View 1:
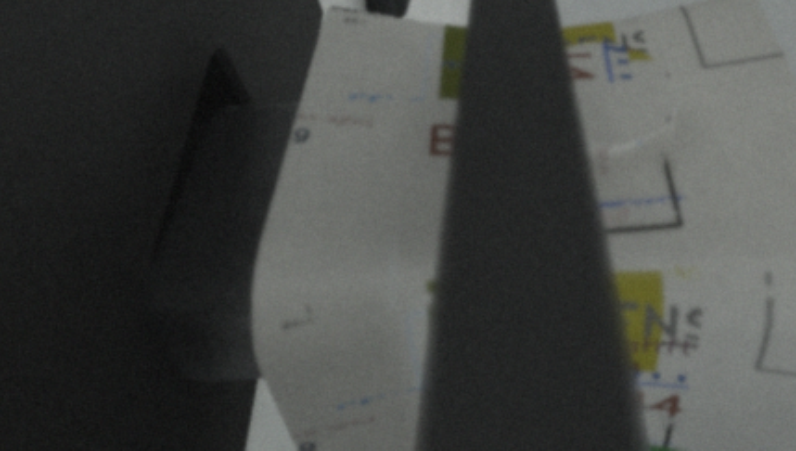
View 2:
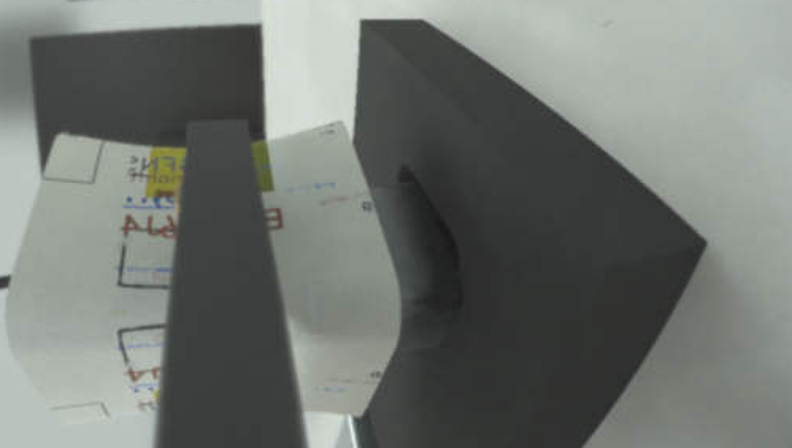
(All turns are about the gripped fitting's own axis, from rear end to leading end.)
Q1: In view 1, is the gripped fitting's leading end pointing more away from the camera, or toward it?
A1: away
